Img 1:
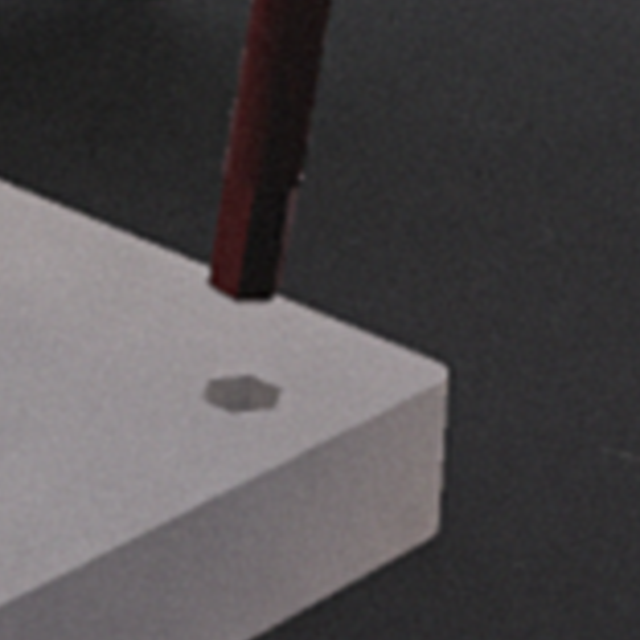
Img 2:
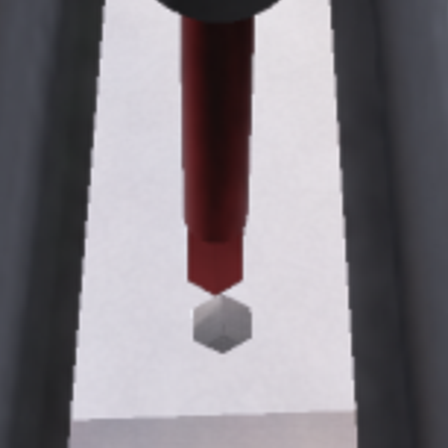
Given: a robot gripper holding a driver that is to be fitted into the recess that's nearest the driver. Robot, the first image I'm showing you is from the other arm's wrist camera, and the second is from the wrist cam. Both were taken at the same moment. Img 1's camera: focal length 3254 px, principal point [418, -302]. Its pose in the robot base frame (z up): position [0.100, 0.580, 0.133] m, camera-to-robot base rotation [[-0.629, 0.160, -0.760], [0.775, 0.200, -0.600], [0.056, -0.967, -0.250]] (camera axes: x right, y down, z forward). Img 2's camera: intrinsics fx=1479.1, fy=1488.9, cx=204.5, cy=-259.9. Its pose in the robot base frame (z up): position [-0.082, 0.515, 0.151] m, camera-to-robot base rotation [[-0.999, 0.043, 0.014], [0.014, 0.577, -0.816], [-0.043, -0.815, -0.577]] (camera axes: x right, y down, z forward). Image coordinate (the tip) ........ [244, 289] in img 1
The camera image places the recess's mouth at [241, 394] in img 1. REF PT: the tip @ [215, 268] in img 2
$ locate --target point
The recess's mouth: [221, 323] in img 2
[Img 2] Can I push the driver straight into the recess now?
No. Tilt the driver's top 2° to the left and 6° further from the camera, pivoting on its tip. Then slide it straight in.
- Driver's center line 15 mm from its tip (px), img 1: [272, 116]
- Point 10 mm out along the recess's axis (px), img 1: [246, 278]
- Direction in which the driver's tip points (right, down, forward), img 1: [-0.16, 0.95, 0.28]
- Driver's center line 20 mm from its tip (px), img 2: [216, 153]
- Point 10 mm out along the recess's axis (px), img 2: [218, 263]
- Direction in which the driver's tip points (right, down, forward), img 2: [0.00, 0.75, 0.66]
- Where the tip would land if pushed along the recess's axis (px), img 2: [218, 324]
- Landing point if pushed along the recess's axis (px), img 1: [239, 395]

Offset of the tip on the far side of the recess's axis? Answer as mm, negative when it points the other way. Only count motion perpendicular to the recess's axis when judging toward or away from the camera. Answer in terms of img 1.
-0.3

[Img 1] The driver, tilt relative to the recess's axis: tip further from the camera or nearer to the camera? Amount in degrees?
2° further
